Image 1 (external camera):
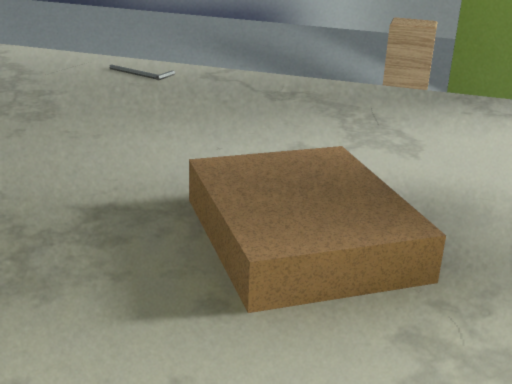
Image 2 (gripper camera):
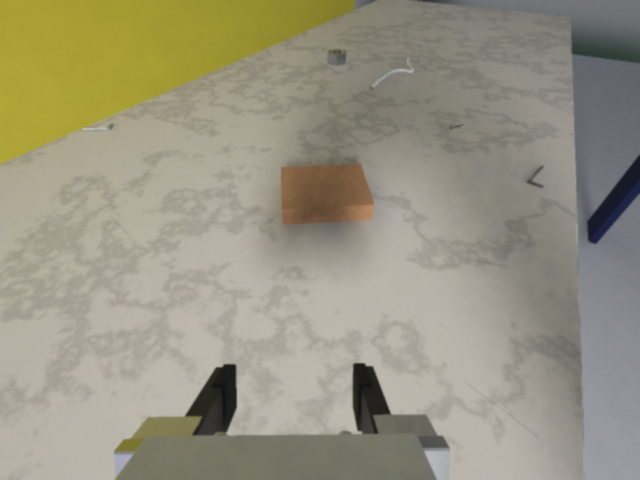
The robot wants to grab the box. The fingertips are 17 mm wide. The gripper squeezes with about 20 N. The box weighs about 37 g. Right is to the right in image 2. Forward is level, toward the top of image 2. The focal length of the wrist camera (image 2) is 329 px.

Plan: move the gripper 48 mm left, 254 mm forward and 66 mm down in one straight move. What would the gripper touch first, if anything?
The box
